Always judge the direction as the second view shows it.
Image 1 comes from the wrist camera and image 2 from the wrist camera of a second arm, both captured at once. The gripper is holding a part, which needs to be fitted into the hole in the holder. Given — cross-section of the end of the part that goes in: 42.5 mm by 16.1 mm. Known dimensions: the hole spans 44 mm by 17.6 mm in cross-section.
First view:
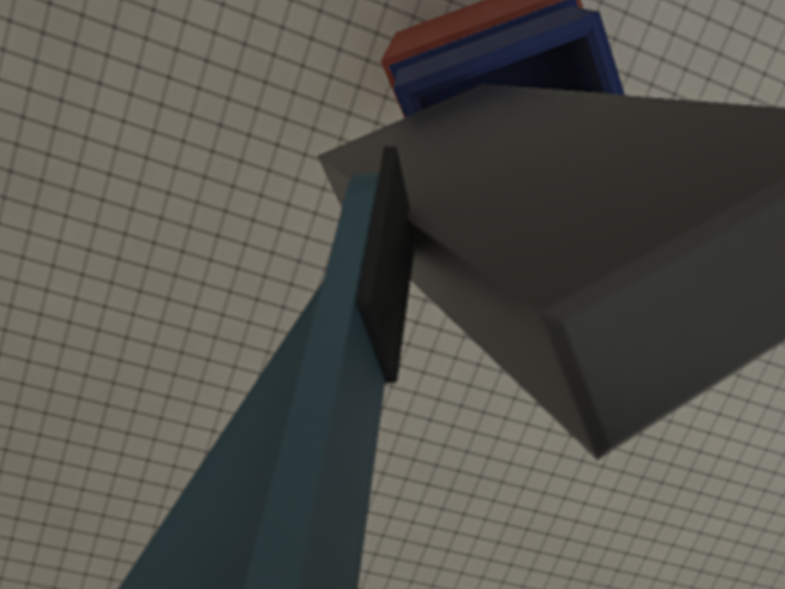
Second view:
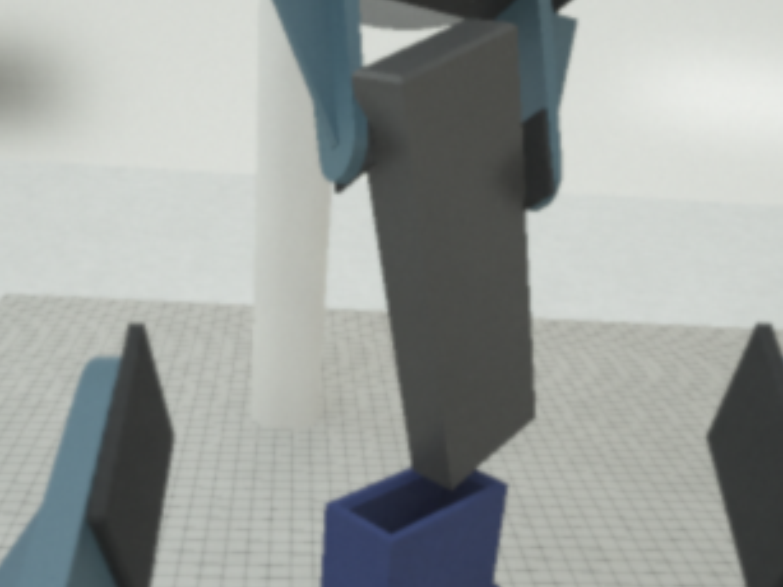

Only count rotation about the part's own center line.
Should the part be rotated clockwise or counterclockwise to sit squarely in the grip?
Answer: clockwise
